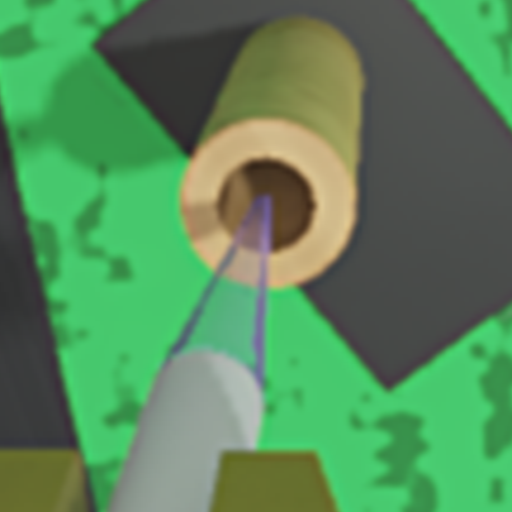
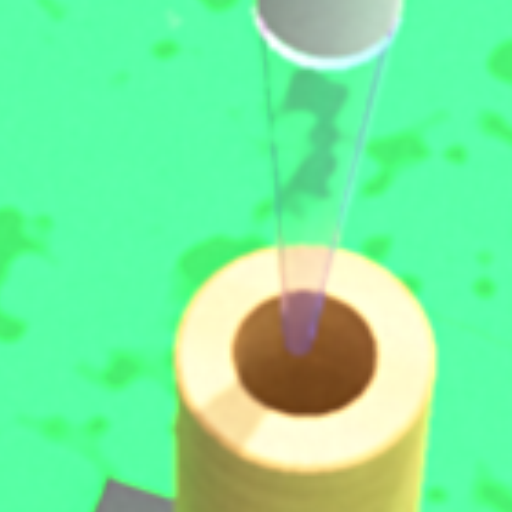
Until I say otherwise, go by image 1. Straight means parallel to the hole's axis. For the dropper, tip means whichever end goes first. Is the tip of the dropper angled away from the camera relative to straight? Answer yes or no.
no

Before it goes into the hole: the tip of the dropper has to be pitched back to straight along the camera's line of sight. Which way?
Away from the lens

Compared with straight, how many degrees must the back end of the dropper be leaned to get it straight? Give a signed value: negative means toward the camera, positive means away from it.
-4°
